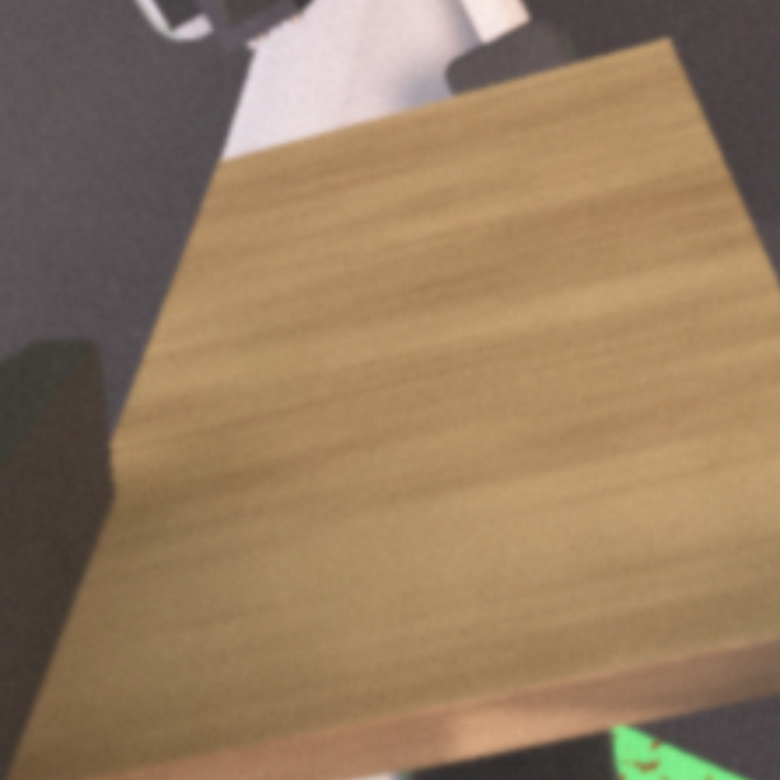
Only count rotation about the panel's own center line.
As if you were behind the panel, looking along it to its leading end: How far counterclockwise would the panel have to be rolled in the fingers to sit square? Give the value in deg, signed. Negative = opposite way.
-18
